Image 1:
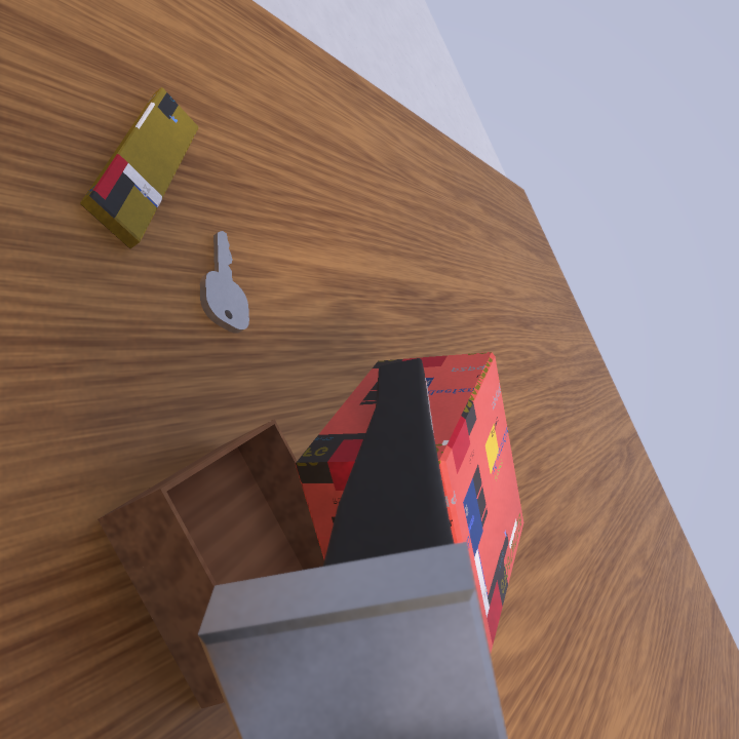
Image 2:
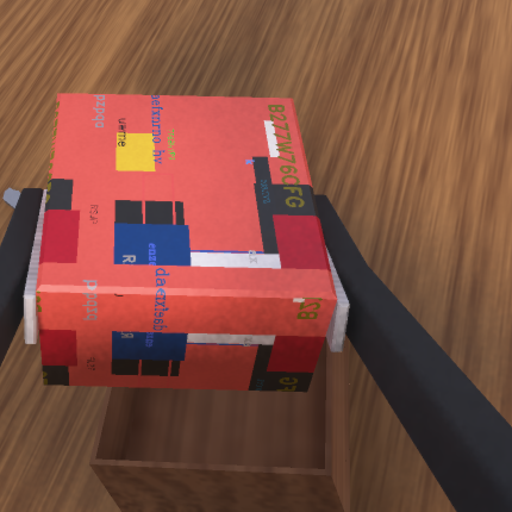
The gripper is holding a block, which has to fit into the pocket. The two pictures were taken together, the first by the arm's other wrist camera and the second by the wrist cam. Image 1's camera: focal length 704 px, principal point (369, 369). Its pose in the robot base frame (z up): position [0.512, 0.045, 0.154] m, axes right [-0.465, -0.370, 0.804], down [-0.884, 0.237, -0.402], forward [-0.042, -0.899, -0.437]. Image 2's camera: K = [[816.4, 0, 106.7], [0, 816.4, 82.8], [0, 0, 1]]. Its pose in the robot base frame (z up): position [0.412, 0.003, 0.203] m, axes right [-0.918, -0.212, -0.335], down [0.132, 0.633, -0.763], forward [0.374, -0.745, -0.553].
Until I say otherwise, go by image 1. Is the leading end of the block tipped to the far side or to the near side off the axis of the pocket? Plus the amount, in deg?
Near side, 5°

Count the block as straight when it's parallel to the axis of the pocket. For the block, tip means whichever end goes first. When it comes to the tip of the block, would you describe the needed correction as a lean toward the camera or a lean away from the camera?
Away

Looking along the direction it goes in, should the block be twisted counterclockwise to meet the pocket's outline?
No.

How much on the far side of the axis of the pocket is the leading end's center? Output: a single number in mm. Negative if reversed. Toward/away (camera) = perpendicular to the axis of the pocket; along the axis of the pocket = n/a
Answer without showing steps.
-3

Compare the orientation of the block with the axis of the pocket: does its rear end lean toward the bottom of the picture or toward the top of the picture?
Down

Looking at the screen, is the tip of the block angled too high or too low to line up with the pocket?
Too high

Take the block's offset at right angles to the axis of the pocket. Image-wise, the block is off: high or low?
High

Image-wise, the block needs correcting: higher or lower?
Lower

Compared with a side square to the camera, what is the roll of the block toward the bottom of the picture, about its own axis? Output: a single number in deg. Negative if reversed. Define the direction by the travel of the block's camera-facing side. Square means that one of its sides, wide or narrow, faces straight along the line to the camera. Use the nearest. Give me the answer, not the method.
34
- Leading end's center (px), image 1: (363, 497)
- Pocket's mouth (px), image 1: (272, 537)
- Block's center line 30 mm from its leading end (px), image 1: (475, 497)
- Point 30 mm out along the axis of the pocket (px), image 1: (356, 504)
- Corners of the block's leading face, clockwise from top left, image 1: (374, 365), (412, 520), (350, 648), (295, 463)
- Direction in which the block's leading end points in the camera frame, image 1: [-0.92, 0.07, 0.40]
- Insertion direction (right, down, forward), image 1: [-0.80, 0.40, 0.44]
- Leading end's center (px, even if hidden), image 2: (170, 281)
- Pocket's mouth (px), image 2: (217, 358)
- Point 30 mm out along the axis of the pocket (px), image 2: (184, 285)
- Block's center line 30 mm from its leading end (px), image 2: (178, 194)
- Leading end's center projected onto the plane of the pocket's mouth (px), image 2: (210, 366)
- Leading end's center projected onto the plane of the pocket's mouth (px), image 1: (265, 536)

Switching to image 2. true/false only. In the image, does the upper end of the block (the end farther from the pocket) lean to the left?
false
